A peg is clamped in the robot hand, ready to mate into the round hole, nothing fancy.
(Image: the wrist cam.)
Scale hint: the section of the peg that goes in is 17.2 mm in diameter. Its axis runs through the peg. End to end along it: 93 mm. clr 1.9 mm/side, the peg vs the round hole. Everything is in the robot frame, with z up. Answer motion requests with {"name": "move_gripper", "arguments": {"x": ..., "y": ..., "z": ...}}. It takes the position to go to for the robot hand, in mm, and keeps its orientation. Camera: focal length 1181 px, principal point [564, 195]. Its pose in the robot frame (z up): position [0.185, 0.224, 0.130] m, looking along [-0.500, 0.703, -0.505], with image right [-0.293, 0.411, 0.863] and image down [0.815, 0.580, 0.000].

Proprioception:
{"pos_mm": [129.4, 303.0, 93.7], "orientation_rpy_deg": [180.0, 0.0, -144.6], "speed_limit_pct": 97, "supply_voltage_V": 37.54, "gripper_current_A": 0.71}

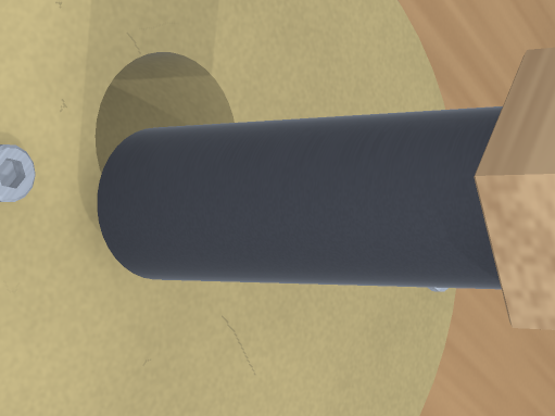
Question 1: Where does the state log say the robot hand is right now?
[129.4, 303.0, 93.7]

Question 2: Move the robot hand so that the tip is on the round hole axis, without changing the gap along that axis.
{"name": "move_gripper", "arguments": {"x": 120.9, "y": 302.3, "z": 93.7}}

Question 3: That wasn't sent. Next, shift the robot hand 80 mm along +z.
{"name": "move_gripper", "arguments": {"x": 129.4, "y": 303.0, "z": 173.7}}
